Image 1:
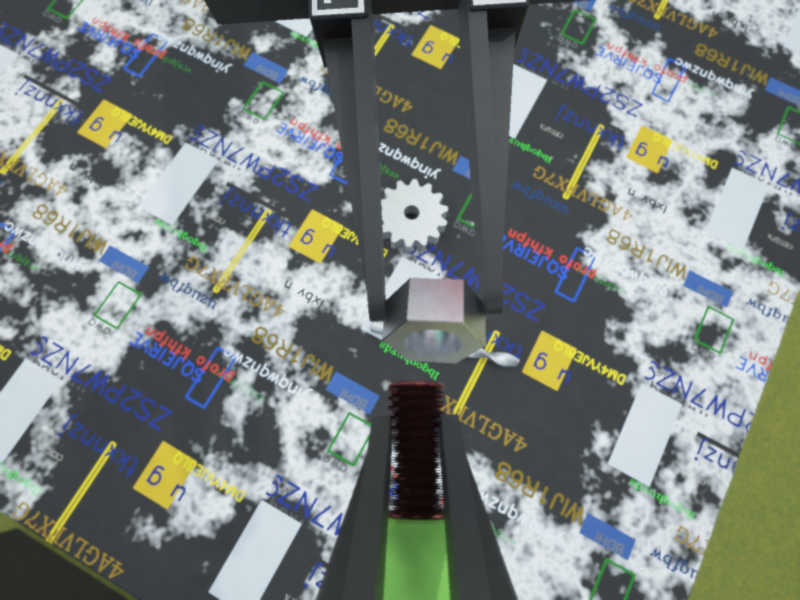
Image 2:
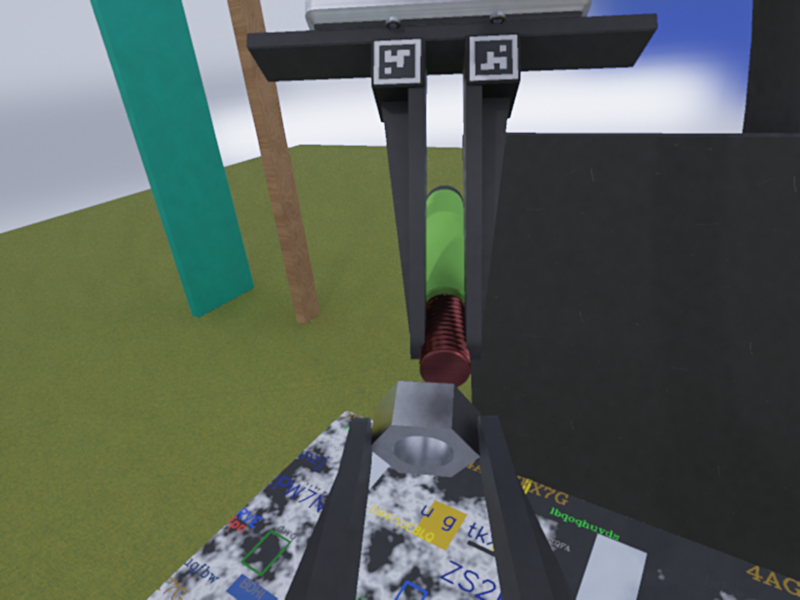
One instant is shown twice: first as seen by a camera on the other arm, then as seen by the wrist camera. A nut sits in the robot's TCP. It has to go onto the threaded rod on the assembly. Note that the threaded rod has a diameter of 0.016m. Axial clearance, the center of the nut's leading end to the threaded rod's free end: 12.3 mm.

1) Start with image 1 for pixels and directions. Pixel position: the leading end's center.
(433, 343)
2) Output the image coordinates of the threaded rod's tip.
(416, 385)
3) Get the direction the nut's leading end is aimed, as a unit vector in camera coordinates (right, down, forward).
[-0.07, 0.85, -0.52]
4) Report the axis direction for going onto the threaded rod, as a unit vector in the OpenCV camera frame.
[0.00, 0.95, -0.31]
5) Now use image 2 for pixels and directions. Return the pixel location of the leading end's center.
(427, 408)
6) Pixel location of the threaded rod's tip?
(445, 371)
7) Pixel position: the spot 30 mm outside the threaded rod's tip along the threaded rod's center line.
(445, 449)
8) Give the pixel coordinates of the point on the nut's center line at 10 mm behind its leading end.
(424, 440)
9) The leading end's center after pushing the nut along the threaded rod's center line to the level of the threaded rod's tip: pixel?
(428, 379)
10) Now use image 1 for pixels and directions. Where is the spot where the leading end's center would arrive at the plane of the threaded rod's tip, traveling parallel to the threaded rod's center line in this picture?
(434, 386)
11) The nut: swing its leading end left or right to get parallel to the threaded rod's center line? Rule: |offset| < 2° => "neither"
right
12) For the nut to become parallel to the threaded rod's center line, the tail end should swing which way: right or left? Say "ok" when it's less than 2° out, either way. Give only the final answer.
left
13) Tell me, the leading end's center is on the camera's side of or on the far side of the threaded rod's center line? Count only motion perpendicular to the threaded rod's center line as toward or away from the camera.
far side
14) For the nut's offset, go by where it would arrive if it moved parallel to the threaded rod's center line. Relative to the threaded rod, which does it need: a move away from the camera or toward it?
toward
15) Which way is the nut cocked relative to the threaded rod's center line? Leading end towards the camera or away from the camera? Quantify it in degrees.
towards, 13°
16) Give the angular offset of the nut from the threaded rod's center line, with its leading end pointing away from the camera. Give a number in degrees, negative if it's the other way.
-13
